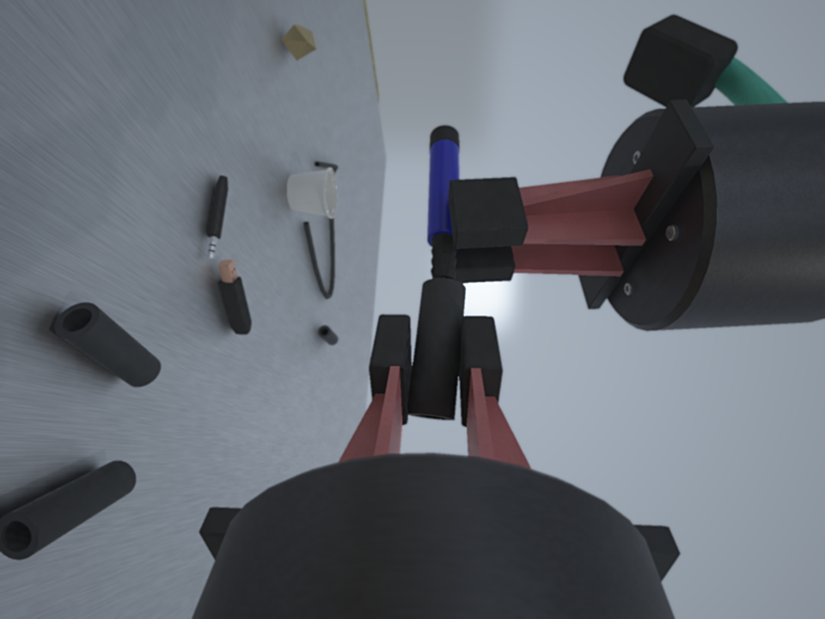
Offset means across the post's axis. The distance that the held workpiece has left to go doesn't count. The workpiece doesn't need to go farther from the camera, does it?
Yes, it does.
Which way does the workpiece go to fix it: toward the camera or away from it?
Away from the camera, 3.9 mm.
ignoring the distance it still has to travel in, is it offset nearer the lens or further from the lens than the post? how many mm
nearer the lens, 3.9 mm
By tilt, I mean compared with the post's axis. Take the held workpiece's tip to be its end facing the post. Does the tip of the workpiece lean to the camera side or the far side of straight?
It leans to the camera side, by 11°.
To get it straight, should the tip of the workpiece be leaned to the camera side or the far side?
Lean it 11° to the far side.
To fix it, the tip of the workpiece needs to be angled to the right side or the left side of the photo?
It needs to be angled to the left side.
